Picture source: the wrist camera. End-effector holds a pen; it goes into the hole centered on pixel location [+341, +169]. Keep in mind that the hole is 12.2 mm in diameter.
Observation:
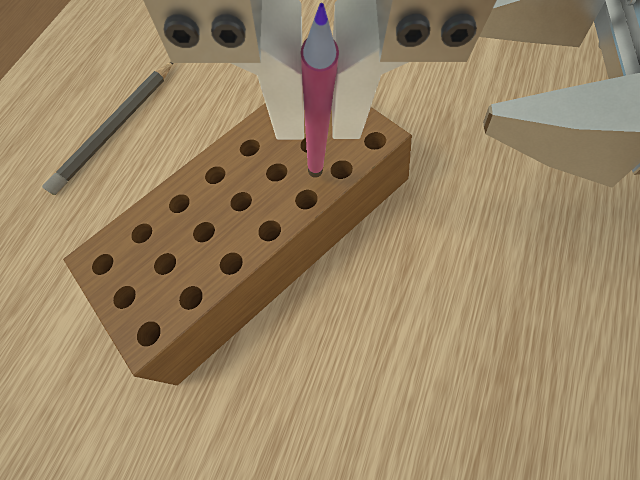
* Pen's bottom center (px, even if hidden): (315, 170)
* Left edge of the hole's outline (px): (330, 172)
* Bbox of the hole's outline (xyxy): [330, 160, 352, 178]
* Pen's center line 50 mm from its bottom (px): (316, 147)
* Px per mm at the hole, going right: 1.8
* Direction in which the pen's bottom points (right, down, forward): [-0.02, 0.01, 1.00]
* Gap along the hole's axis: 7.1 mm
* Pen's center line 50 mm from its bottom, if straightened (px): (295, 100)
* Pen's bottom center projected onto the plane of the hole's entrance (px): (317, 178)
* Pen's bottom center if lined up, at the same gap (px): (340, 161)
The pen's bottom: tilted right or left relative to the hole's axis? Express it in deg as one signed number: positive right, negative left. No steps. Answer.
-5
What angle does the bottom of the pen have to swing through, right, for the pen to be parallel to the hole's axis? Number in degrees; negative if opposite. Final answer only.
5
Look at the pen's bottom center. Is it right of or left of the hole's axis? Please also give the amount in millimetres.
Left, 13.7 mm
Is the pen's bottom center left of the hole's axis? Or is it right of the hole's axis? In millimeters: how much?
Left, 13.7 mm
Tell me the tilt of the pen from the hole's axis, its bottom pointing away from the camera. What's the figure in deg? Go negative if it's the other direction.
26
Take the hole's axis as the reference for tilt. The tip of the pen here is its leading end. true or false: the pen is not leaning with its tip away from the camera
false
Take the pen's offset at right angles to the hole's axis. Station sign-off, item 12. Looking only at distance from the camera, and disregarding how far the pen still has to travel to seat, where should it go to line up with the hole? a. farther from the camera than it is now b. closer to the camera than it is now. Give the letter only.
a
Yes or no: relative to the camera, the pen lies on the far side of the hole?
No
